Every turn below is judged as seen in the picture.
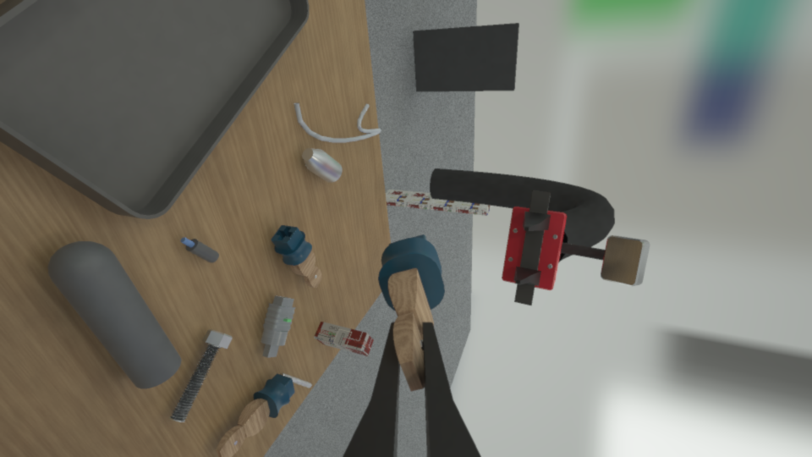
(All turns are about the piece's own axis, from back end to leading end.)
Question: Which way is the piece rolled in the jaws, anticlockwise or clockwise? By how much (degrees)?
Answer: Anticlockwise, 16°
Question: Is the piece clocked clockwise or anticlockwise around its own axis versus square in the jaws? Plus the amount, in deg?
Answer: Anticlockwise, 16°
